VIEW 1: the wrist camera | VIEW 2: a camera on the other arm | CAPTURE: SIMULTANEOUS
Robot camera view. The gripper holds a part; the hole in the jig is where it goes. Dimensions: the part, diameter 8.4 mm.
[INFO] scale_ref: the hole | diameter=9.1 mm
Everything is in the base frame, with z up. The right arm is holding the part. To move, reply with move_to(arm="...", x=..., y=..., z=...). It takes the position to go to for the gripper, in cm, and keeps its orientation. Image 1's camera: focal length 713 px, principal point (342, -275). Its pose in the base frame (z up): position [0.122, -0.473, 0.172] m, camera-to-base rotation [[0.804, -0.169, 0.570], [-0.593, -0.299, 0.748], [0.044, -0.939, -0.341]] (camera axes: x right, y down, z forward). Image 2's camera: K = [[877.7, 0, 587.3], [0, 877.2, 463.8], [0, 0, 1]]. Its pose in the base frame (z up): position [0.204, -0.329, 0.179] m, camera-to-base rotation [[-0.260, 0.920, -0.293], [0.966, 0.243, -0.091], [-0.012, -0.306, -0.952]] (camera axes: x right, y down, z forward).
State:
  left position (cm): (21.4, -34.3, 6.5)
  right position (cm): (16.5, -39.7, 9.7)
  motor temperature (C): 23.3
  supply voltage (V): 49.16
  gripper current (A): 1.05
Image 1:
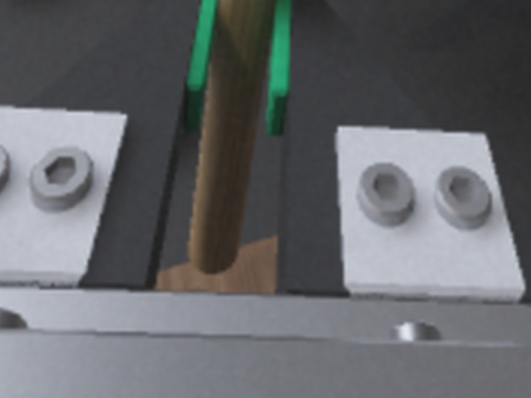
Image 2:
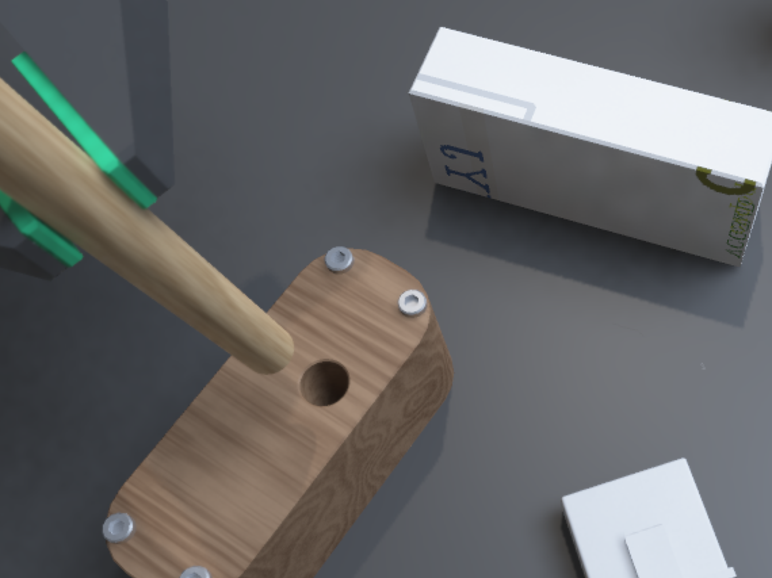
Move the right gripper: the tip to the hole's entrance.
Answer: move_to(arm="right", x=16.2, y=-39.4, z=7.8)
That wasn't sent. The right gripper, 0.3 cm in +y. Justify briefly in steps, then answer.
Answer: Now at (16.5, -39.7, 9.7)
Move by (0.0, 0.3, 0.0)
x: 16.5 + 0.0 = 16.5
y: -39.7 + 0.3 = -39.4
z: 9.7 + 0.0 = 9.7
Answer: move_to(arm="right", x=16.5, y=-39.4, z=9.7)
